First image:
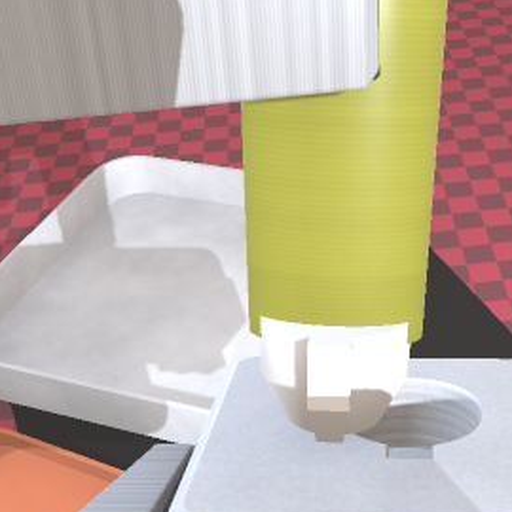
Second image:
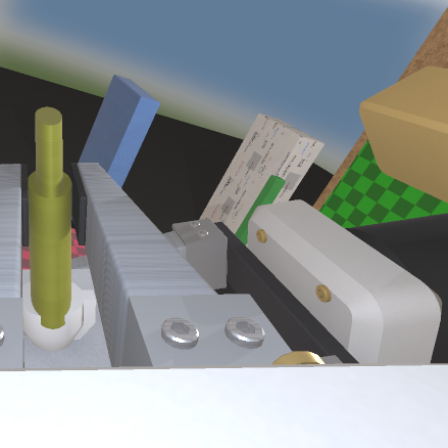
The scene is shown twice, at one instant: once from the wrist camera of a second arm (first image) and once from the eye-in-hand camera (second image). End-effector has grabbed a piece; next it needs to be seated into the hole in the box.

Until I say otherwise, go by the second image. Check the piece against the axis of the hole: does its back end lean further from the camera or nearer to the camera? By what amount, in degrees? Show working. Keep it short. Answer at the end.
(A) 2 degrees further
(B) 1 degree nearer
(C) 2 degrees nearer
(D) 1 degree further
Tip at (51, 336)
50 mm back along its center line: (49, 191)
If it were straight, that would be at (52, 194)
The difference has a component of 2.8 px further from the camera
At about 1.48 px/mm, that's 2.8 / 1.48 = 1.9 mm
Its back end leans asin(1.9 / 50) = 2° that way, so its tip points nearer to the camera
=> A
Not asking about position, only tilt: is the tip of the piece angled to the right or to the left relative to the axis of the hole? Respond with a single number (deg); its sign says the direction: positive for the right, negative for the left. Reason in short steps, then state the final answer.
Tip at (51, 336)
50 mm back along its center line: (49, 191)
If it were straight, that would be at (52, 194)
The difference has a component of 3.0 px to the left
At about 3.58 px/mm, that's 3.0 / 3.58 = 0.8 mm
Its back end leans asin(0.8 / 50) = 1° that way, so its tip points to the right
=> 1
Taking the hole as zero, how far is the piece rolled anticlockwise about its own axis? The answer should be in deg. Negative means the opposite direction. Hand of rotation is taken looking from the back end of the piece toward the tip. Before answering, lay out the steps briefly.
Across its tip, its midline runs from (27, 337) to (75, 335)
Matched to the hole, that would run from (27, 337) to (75, 335)
So it's rolled about 0°
=> 0
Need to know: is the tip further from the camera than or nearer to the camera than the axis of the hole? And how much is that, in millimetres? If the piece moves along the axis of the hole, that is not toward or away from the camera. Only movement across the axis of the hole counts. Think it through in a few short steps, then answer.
The second image: tip at (51, 336), hole at (41, 315)
The first image: tip at (333, 412), hole at (409, 409)
Let g be the gap along the axis, d the offset away from the second image's camera, and s the offset to the right in the second image
s ≈ 3.3 mm
In the second image it looks -6.3 mm out along the axis: 0.77 g + 0.64 d - 0.01 s = -6.3
In the first image it looks -10.7 mm across the axis (right is positive): 1.0 d - 0.02 s = -10.7
Solving: g = 0.7 mm, d = -10.6 mm
=> Nearer, 10.6 mm
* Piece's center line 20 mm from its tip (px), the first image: (336, 275)
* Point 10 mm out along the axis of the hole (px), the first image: (411, 345)
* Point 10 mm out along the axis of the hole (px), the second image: (41, 291)
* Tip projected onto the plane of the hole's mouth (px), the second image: (51, 338)
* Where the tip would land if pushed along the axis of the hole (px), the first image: (334, 417)
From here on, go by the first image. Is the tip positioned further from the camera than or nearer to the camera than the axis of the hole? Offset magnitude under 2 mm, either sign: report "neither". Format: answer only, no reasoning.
Nearer
